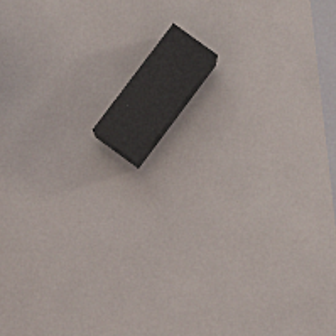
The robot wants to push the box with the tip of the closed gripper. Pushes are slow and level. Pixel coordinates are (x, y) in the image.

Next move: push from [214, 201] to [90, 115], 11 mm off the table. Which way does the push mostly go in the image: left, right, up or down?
left

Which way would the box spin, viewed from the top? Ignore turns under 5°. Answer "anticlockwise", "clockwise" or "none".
clockwise
